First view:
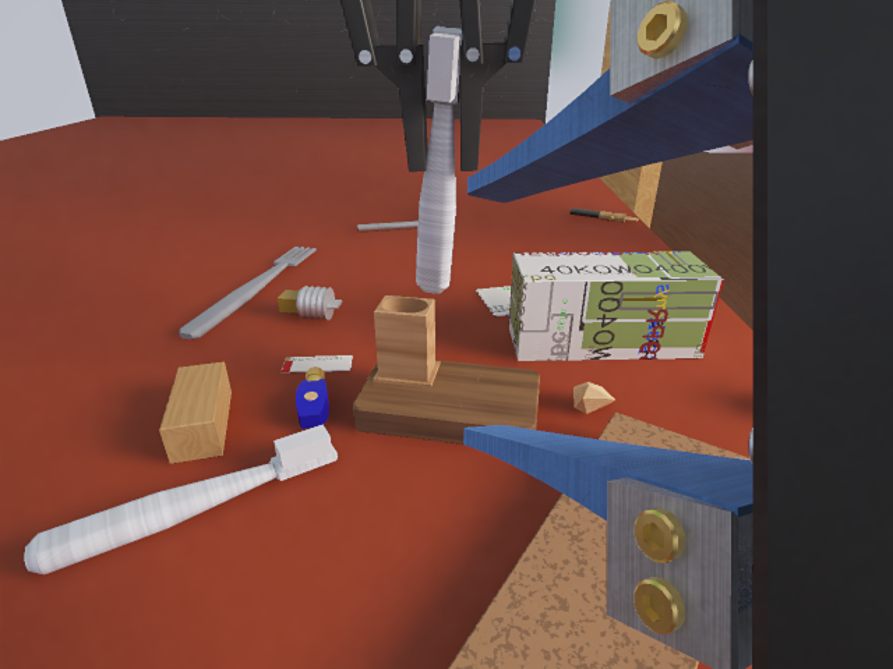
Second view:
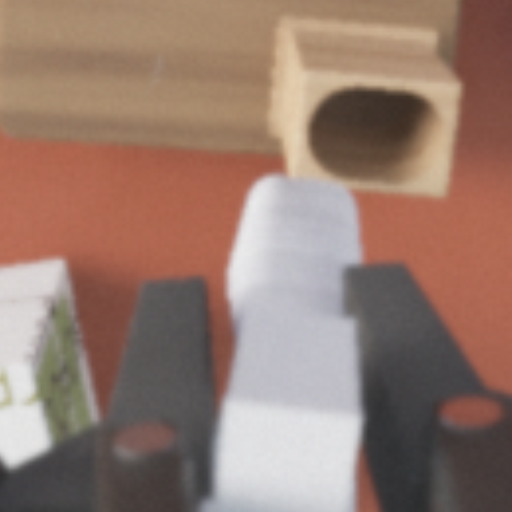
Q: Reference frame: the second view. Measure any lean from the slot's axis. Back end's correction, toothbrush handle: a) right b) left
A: a
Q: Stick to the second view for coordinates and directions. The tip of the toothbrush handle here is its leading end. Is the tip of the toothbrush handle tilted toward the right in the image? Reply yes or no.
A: yes
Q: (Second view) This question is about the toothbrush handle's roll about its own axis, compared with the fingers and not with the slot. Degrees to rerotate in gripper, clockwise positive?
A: -10°
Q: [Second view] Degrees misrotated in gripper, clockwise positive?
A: +10°
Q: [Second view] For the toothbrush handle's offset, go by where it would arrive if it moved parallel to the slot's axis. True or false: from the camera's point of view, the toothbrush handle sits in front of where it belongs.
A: False
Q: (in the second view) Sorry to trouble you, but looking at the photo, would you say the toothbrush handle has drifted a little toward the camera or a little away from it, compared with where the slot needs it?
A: away
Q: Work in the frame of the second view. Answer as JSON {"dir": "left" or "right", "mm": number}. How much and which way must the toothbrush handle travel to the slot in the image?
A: {"dir": "right", "mm": 14}
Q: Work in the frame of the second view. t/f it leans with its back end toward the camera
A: true
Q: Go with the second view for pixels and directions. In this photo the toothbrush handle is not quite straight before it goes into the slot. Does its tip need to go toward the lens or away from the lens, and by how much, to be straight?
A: Toward the lens, 7°
